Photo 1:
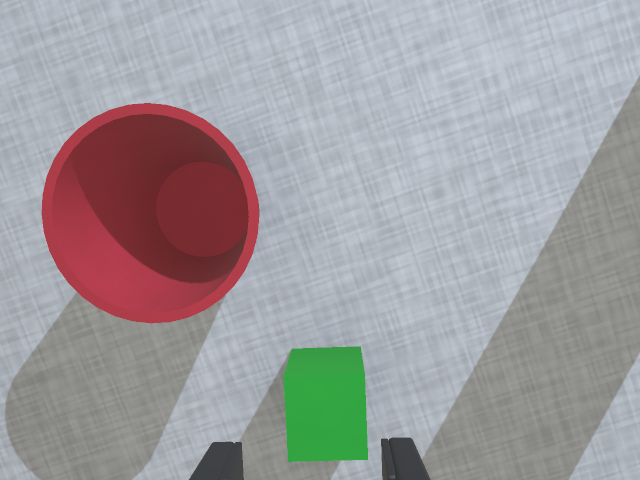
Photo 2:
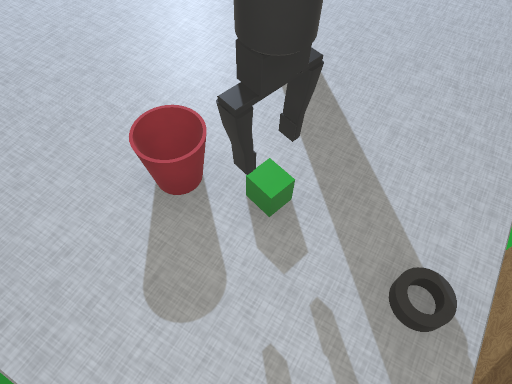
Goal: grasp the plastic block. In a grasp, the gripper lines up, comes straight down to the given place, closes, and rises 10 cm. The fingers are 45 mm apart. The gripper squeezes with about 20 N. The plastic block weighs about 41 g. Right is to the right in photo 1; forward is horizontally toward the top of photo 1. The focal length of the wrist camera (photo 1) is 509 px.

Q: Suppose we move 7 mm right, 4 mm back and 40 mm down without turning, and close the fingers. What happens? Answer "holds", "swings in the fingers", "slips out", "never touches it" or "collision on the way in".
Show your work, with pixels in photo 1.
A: Open fingertips: (279, 426) and (390, 423)
Their height above the table: 41 mm
Way in: clear.
Between the pads: nothing. They close 4 mm short of it.
Answer: never touches it

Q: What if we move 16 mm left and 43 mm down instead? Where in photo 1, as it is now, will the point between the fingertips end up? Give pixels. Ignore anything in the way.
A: (278, 410)

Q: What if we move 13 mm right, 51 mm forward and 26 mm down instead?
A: (350, 294)

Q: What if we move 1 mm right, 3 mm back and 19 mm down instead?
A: (317, 446)
